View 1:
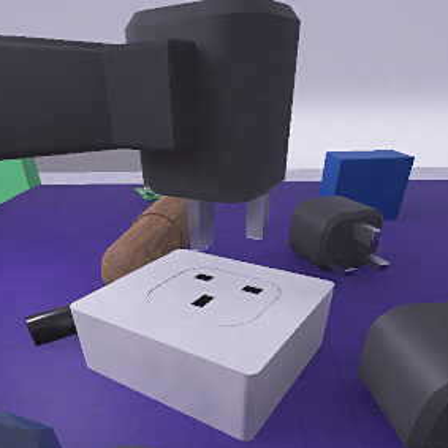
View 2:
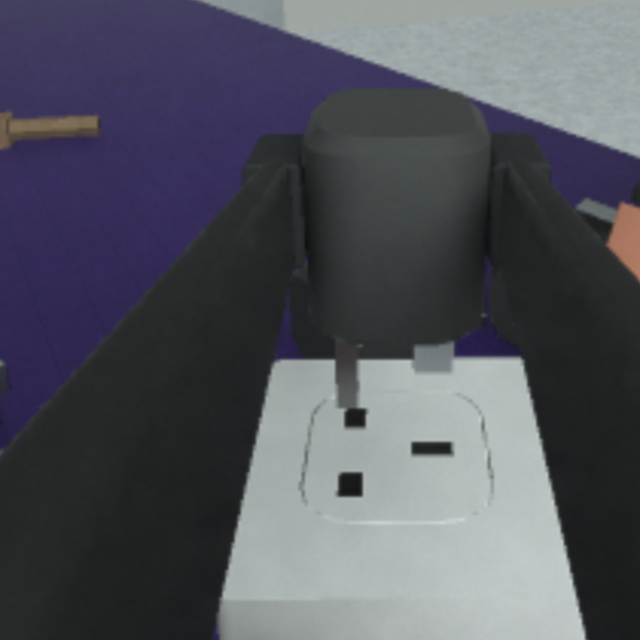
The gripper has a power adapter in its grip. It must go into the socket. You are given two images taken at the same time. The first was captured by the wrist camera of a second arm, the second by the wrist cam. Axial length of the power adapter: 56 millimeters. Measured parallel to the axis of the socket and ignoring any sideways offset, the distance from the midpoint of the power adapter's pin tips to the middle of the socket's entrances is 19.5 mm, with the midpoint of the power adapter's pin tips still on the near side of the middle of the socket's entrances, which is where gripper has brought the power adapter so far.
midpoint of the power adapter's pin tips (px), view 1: [214, 240]
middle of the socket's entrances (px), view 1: [214, 292]
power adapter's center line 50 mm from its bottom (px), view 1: [211, 41]
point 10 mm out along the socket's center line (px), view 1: [213, 267]
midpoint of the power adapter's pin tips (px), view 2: [396, 369]
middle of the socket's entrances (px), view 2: [397, 448]
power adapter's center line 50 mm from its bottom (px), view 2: [397, 138]
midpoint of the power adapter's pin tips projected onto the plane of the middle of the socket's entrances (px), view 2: [397, 447]
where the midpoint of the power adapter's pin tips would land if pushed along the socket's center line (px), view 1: [214, 293]
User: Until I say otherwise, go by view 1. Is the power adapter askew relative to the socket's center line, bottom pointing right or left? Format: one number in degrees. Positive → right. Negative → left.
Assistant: 0
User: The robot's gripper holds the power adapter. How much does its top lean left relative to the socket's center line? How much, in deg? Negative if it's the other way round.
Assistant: 0
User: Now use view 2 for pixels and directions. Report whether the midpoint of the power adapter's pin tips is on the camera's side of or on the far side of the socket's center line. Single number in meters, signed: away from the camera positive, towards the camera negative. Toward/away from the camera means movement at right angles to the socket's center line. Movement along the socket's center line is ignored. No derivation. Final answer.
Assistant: 0.0004
